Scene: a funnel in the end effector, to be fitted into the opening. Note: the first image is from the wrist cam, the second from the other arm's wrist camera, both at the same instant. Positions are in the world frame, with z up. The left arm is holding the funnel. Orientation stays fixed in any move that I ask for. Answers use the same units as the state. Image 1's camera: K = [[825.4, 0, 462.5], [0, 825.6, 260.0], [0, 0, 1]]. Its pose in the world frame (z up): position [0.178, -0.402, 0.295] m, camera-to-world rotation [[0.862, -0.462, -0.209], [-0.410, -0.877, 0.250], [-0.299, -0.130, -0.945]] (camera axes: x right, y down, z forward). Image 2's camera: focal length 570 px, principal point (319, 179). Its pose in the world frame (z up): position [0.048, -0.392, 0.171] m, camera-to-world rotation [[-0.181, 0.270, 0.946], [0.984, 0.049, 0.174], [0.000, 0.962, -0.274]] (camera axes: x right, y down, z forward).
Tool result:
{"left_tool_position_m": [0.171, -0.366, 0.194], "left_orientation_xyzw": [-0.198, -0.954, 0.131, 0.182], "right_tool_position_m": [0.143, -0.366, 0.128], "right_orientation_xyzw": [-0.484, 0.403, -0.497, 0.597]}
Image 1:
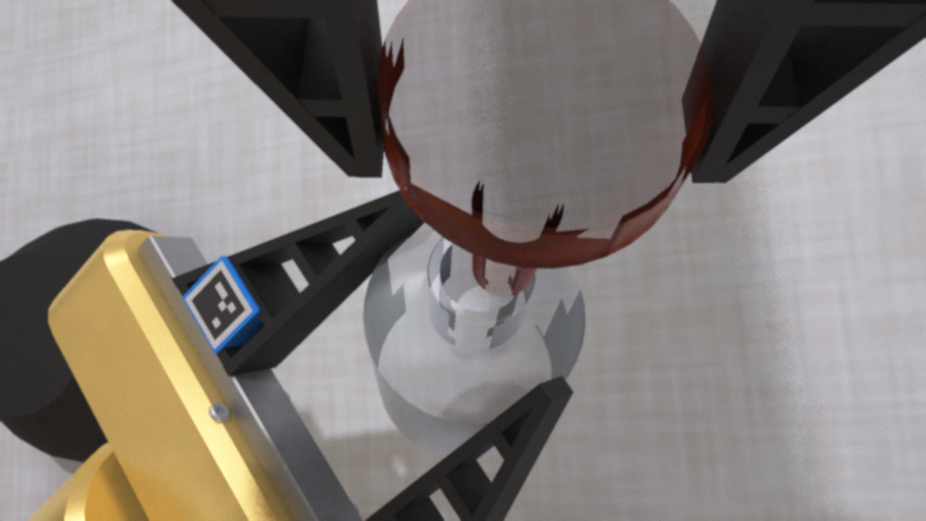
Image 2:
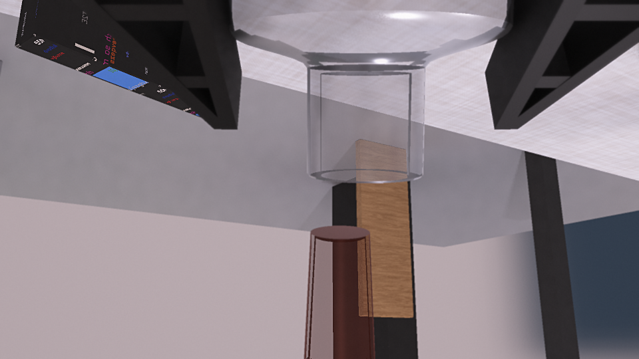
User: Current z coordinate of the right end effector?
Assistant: 0.128 m
